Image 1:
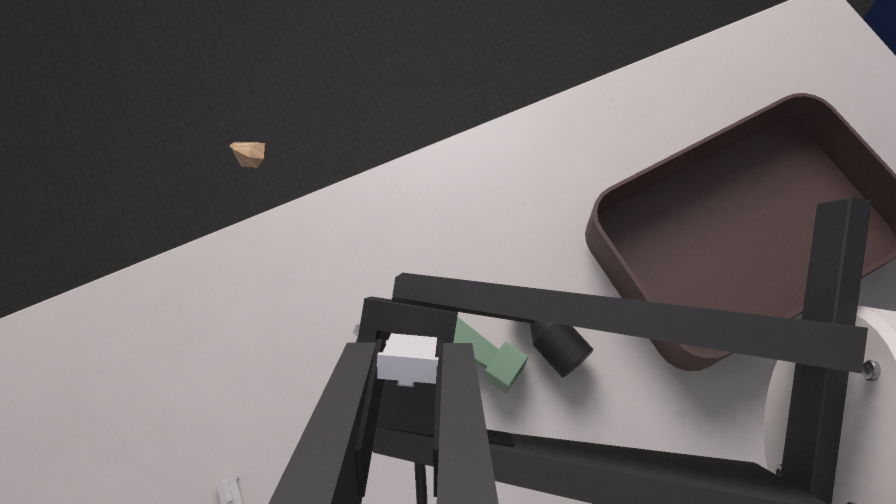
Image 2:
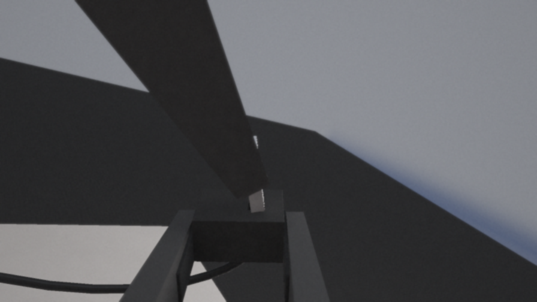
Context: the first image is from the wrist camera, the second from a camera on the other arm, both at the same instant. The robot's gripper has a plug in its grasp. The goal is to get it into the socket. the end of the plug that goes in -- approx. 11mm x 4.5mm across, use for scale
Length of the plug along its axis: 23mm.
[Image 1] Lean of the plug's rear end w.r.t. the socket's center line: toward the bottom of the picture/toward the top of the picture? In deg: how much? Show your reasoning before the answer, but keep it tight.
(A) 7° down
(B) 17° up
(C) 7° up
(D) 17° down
Tip at (413, 344)
20 mm back along its center line: (407, 365)
If it were straight, that would be at (408, 354)
The difference has a component of 11.9 px toward the bottom of the picture
At about 4.8 px/mm, that's 11.9 / 4.8 = 2.5 mm
Its rear end leans asin(2.5 / 20) = 7° that way, so its tip points toward the top of the picture
Final answer: A
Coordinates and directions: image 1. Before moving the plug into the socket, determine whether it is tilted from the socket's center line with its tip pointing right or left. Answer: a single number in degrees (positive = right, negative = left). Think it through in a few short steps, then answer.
Tip at (413, 344)
20 mm back along its center line: (407, 365)
If it were straight, that would be at (408, 354)
The difference has a component of 1.0 px left
At about 4.77 px/mm, that's 1.0 / 4.77 = 0.2 mm
Its rear end leans asin(0.2 / 20) = 1° that way, so its tip points right
Final answer: 1
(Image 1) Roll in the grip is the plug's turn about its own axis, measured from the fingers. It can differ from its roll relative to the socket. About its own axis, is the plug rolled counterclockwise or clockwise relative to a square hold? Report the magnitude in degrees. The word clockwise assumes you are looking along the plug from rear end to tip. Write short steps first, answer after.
Across its tip, its midline runs from (390, 342) to (436, 346)
Square in the fingers, that would run from (390, 344) to (436, 344)
So it's rolled about 5° clockwise
Final answer: 5° clockwise
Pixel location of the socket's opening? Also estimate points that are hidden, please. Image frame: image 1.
(399, 344)
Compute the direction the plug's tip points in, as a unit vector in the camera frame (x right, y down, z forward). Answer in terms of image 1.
[0.00, -0.08, 1.00]
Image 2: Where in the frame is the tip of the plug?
(257, 204)
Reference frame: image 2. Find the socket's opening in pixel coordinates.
(255, 202)
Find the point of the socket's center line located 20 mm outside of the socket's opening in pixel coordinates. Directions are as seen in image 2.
(256, 149)
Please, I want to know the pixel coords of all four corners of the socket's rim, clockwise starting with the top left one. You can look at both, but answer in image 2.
(249, 194), (263, 194), (262, 210), (247, 210)
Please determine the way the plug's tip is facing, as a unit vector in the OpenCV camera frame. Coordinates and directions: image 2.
[0.10, 0.92, 0.37]
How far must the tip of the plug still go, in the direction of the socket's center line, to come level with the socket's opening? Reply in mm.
1.1 mm
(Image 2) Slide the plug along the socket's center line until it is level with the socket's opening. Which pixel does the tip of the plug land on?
(257, 207)
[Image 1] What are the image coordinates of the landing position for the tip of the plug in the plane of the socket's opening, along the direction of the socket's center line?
(413, 343)
